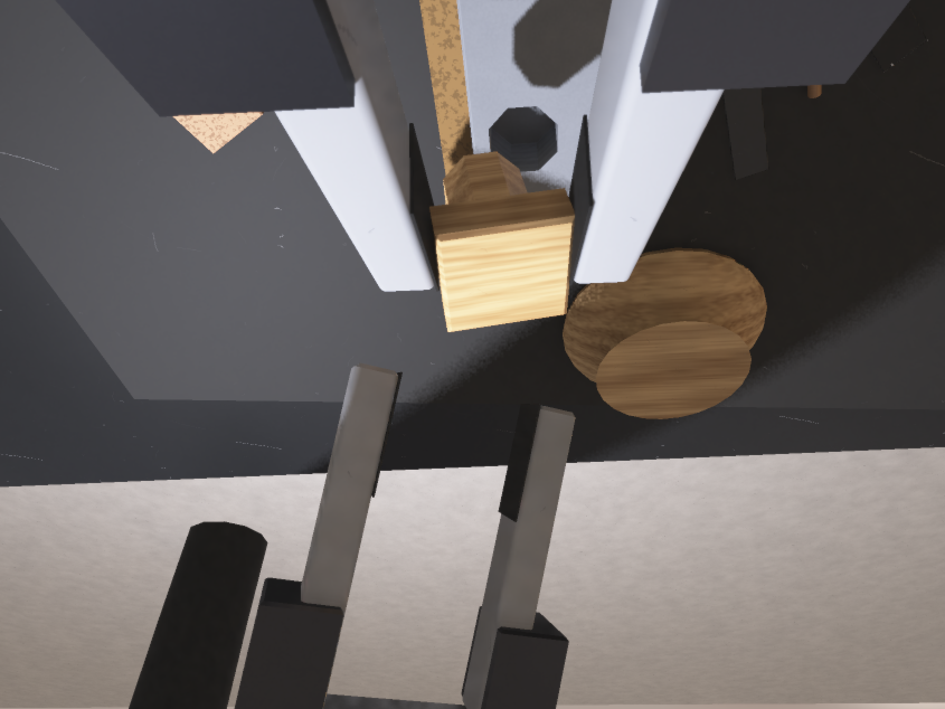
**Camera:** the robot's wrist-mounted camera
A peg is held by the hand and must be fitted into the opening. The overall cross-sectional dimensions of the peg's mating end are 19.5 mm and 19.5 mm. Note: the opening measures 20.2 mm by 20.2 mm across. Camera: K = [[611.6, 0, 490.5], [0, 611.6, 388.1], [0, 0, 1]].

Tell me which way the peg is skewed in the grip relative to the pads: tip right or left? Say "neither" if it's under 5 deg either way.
Left
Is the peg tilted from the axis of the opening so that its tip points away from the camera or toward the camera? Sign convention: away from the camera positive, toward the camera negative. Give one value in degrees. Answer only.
-2
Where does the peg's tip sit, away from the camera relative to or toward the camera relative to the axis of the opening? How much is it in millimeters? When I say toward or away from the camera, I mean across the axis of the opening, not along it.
Toward, 5.1 mm
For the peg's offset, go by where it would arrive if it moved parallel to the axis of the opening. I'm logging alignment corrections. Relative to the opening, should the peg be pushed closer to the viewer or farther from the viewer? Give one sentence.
It should be pushed farther from the viewer.
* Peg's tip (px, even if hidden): (481, 186)
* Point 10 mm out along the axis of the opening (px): (524, 159)
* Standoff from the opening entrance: 31.5 mm
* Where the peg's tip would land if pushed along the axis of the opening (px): (484, 124)
